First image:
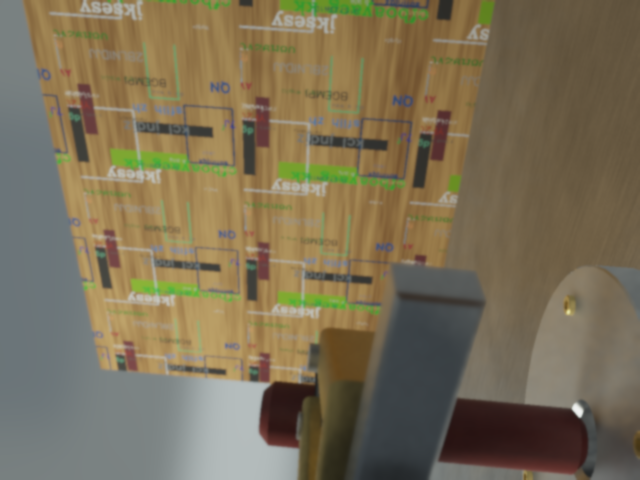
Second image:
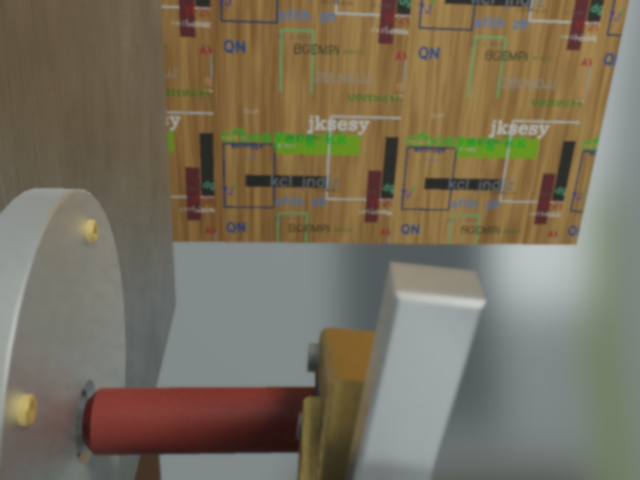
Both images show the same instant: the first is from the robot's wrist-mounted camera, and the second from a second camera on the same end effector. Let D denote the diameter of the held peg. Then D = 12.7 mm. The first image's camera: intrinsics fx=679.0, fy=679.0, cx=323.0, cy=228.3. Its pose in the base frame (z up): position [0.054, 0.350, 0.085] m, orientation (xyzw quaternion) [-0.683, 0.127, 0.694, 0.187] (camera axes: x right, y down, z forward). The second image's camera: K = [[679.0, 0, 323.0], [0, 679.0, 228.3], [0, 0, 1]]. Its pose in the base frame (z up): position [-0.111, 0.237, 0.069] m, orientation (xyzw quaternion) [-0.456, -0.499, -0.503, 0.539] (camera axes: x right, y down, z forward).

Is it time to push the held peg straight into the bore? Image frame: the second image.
Yes. It's lined up and straight, so push it straight in.
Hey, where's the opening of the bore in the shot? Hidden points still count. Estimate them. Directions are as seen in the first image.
[581, 441]
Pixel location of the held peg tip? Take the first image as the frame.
[580, 441]
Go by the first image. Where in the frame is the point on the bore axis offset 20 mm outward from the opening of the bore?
[479, 432]
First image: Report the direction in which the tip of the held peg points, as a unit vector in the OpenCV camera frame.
[1.00, 0.09, -0.03]
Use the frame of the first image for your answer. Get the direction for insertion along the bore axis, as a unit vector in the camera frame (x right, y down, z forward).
[1.00, 0.08, -0.03]
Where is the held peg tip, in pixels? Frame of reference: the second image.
[87, 421]
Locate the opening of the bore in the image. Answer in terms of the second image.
[87, 422]
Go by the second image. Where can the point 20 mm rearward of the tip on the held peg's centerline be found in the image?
[192, 420]
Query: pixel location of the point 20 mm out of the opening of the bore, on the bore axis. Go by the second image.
[191, 420]
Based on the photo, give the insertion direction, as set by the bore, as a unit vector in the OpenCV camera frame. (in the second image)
[-1.00, -0.01, -0.09]
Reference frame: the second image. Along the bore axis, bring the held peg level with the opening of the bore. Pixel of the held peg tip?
[86, 421]
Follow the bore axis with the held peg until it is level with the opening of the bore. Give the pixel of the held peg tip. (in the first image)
[581, 442]
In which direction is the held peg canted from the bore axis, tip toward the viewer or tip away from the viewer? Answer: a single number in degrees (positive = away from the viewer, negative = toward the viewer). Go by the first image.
0.3
